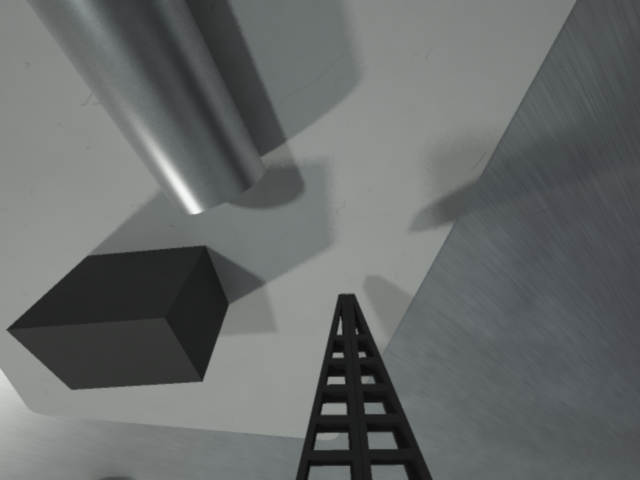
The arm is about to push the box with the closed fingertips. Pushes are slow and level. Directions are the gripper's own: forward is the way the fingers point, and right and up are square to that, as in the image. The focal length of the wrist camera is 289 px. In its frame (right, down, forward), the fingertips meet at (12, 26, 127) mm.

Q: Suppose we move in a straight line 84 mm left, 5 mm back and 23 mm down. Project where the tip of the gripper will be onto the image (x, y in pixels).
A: (172, 337)

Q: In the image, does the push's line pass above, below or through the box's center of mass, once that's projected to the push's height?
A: Below it

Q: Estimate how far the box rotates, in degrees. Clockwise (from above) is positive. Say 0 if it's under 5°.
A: 26

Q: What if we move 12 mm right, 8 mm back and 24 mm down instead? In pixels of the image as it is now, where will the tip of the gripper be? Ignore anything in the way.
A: (370, 339)

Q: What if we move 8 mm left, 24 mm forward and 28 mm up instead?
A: (325, 215)
